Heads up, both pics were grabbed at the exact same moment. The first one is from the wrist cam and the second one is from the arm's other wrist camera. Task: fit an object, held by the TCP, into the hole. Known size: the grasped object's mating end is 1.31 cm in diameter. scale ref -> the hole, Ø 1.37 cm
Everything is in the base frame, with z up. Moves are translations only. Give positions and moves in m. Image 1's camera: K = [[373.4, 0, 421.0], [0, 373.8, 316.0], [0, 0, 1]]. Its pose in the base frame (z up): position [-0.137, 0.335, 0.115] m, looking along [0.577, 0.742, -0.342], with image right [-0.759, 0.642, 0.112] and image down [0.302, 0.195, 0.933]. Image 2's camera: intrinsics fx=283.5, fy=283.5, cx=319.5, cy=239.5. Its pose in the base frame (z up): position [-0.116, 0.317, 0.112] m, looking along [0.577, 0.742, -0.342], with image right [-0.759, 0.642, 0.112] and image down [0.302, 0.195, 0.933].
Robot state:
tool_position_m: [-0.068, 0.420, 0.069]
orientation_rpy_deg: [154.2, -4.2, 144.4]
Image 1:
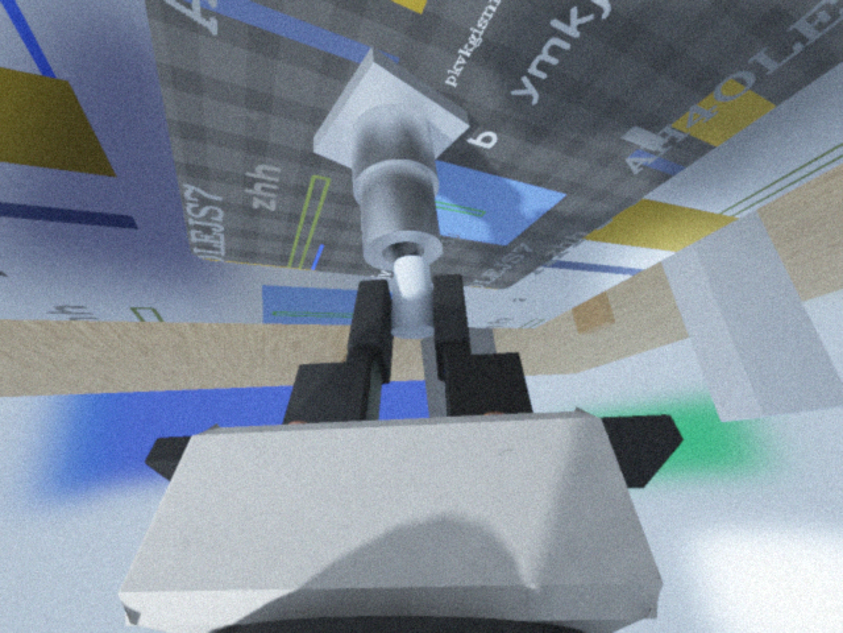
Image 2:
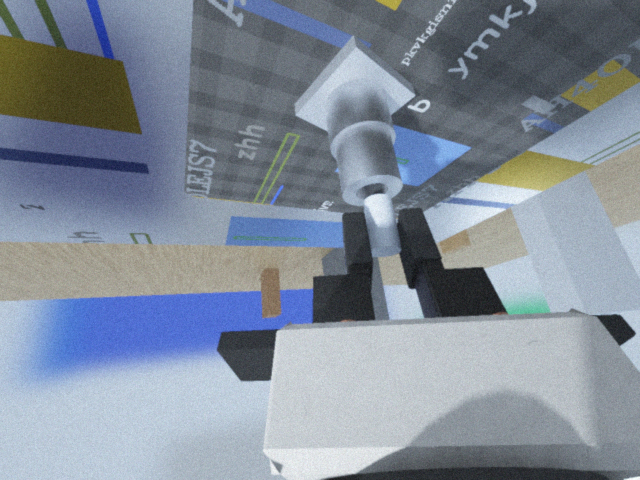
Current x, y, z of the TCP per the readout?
[-0.068, 0.420, 0.069]
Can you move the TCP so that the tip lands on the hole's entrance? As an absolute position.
[-0.068, 0.416, 0.066]
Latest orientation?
[154.2, -4.2, 144.4]
